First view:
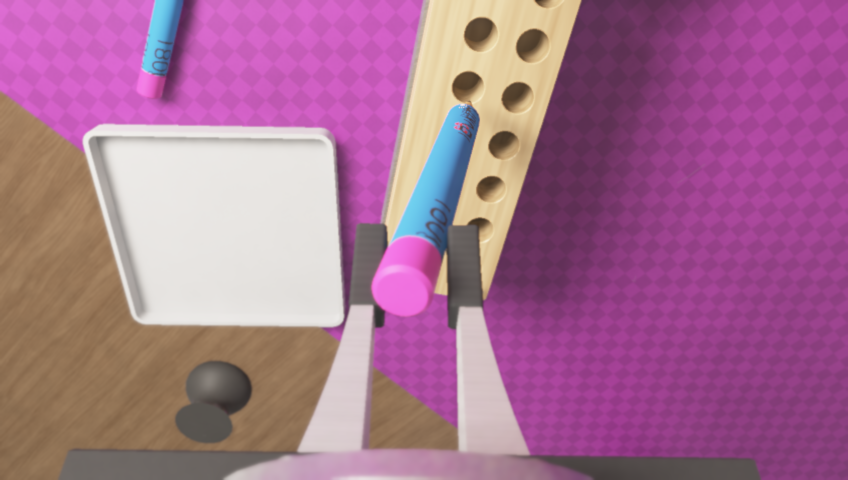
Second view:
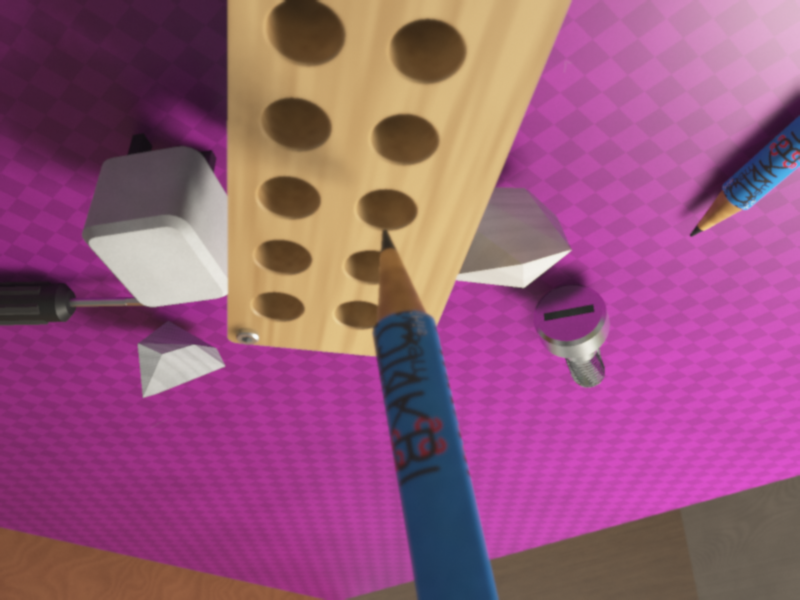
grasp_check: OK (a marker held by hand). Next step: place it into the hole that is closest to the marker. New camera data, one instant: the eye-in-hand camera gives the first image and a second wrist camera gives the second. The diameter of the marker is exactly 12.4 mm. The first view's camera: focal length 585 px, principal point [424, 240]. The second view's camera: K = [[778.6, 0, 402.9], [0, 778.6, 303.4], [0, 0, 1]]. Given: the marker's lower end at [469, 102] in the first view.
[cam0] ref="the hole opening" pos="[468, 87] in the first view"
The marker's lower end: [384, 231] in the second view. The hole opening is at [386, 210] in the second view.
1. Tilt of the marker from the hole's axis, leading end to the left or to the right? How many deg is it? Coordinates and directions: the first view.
right, 9°

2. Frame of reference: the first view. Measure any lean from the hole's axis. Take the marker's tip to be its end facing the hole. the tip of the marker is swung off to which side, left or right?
right

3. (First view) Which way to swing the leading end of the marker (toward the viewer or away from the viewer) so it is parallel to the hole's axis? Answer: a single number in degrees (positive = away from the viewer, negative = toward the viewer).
-3

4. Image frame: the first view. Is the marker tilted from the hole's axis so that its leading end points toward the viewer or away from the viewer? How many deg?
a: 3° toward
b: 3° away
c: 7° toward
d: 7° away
b

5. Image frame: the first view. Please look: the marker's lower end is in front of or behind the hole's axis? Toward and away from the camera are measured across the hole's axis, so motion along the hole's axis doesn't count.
behind

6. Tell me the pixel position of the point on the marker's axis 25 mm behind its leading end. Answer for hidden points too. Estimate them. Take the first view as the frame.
[462, 121]

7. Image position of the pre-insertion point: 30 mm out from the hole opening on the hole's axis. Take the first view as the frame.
[473, 109]

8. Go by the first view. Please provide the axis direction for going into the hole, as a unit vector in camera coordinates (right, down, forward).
[0.00, -0.49, 0.87]

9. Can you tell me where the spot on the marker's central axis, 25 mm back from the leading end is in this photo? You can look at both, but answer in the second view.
[404, 331]

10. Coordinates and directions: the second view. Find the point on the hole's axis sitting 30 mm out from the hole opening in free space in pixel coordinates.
[384, 326]

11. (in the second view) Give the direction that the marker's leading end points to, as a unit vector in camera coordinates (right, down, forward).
[-0.17, -0.82, 0.55]

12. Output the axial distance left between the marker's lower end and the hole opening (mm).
8.7 mm

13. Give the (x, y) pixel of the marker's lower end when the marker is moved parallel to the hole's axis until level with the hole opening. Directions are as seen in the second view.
[385, 200]

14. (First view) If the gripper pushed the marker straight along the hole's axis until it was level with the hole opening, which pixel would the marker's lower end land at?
[468, 96]
